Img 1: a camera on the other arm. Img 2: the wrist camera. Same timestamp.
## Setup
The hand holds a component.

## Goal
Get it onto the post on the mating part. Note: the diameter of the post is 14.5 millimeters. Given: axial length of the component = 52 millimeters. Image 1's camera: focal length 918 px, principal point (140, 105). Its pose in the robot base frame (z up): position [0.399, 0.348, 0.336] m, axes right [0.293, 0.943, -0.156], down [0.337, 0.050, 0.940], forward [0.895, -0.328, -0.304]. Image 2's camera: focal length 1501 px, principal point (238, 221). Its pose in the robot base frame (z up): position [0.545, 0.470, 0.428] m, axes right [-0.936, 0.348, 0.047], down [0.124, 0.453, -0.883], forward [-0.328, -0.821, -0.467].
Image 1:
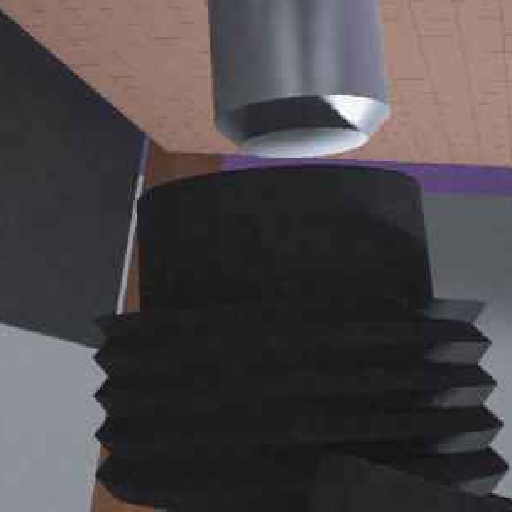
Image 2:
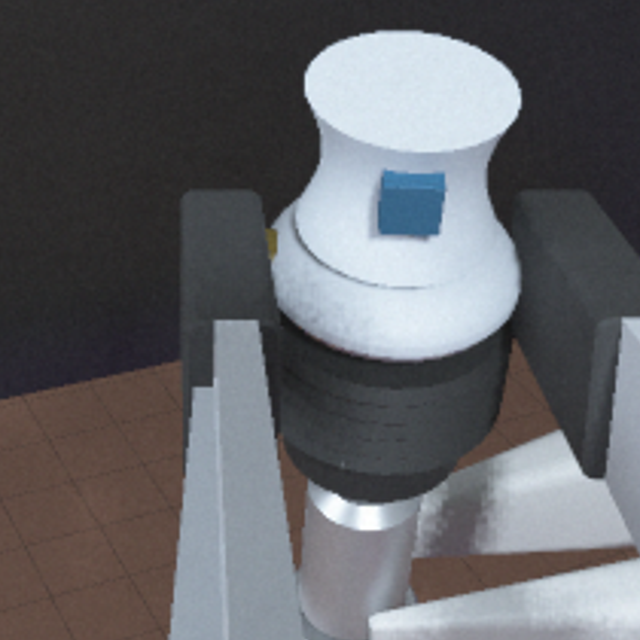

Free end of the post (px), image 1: (303, 143)
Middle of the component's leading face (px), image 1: (275, 194)
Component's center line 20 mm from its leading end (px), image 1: (294, 459)
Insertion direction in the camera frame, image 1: [-0.03, -0.96, 0.28]
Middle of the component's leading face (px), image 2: (371, 434)
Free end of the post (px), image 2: (366, 474)
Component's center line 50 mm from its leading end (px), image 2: (410, 103)
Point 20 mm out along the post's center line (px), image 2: (379, 359)
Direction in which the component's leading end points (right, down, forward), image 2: [-0.03, 0.78, 0.63]
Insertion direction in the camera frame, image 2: [-0.03, 0.78, 0.63]
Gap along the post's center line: 4.2 mm
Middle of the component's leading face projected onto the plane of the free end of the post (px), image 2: (368, 458)
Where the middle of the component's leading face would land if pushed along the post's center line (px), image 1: (271, 143)
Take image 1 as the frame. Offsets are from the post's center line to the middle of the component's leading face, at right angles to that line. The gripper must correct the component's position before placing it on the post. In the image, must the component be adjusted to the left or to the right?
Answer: To the right
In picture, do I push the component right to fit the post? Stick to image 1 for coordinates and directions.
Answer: Yes
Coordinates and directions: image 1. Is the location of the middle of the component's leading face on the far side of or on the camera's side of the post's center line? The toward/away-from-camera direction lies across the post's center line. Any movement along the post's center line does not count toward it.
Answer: Camera's side
